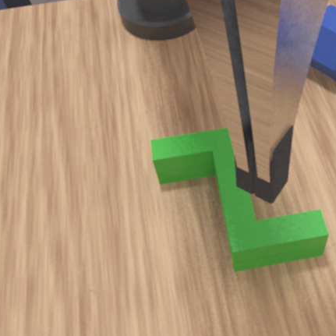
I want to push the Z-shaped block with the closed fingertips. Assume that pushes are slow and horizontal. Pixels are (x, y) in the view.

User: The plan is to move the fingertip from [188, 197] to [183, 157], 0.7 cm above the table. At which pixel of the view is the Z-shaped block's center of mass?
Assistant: [234, 195]

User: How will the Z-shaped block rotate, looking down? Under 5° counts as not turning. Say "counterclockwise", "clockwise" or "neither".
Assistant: clockwise
